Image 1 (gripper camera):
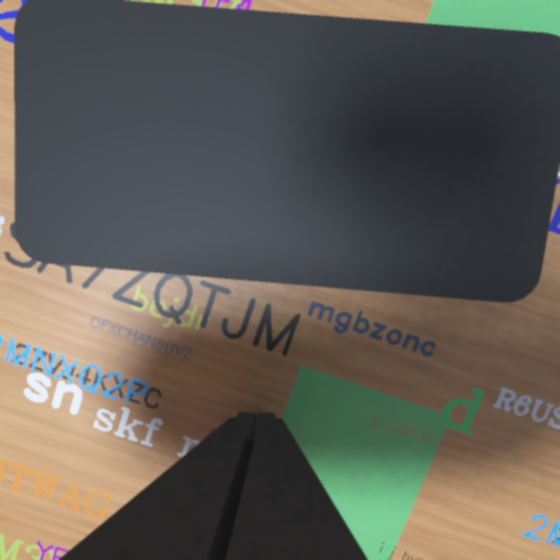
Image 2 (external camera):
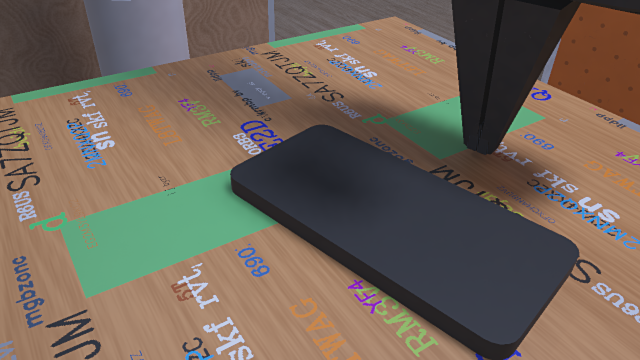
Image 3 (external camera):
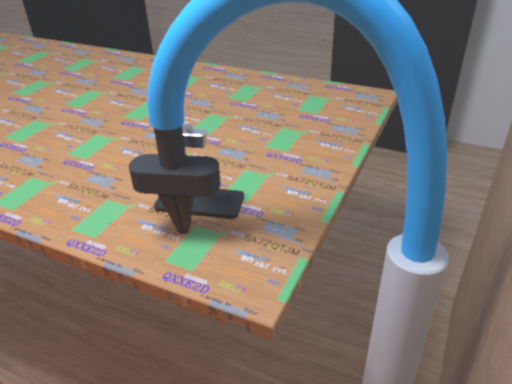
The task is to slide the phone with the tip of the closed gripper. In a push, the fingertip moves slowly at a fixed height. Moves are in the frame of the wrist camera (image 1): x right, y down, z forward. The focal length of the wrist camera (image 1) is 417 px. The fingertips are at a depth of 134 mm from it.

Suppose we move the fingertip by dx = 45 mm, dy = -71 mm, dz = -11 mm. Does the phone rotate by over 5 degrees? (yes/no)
yes
